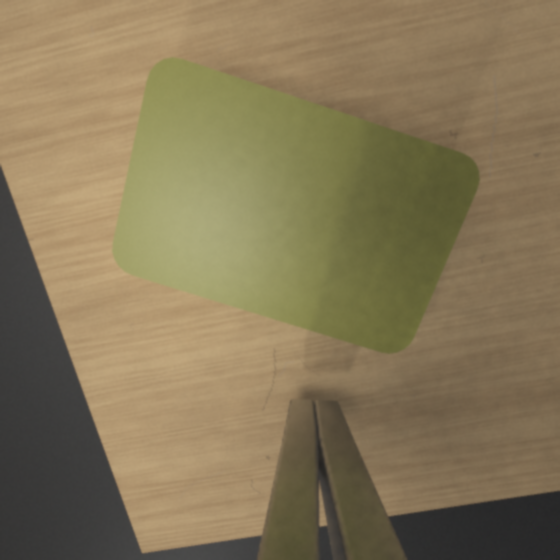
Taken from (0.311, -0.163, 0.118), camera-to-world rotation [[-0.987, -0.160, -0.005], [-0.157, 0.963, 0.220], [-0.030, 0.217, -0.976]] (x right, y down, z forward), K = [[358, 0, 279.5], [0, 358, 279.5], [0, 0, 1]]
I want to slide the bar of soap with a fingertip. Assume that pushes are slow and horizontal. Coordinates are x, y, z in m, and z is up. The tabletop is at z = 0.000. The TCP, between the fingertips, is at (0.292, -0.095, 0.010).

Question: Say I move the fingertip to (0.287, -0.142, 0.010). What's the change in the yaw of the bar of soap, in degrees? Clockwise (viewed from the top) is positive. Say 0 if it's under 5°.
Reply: -18
